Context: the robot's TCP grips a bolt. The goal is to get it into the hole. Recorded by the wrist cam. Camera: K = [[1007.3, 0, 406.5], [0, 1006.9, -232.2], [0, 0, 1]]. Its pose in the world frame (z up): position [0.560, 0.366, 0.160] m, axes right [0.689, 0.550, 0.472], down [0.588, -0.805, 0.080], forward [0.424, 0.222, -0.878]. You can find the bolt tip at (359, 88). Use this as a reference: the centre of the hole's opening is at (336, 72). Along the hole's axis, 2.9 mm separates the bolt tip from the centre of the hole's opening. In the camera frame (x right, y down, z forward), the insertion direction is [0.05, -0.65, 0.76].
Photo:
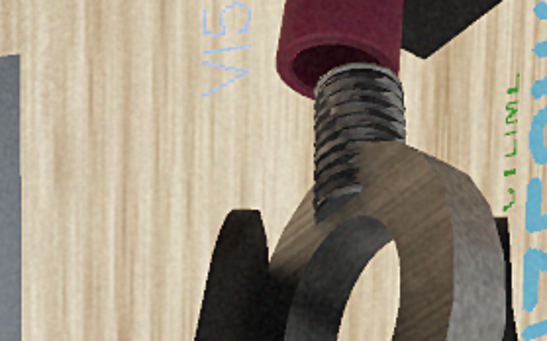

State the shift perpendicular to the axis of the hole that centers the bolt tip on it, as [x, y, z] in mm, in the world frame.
[-0.9, -2.2, -2.2]
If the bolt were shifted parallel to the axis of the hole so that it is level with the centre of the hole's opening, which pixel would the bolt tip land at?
(361, 65)
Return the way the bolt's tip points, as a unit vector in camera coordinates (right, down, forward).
[-0.06, -0.58, 0.82]
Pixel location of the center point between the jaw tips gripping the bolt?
(373, 228)
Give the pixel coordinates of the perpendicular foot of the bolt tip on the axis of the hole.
(334, 95)
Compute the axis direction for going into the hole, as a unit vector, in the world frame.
[-0.03, 0.71, -0.70]
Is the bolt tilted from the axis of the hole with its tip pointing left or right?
Left
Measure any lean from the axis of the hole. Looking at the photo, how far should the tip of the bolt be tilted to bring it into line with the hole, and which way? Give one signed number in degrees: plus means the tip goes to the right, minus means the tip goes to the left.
6°
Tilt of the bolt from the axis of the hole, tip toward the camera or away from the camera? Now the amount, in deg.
Away, 6°
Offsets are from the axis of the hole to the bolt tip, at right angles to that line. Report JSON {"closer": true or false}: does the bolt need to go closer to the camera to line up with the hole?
{"closer": false}
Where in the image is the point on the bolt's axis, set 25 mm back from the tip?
(365, 320)
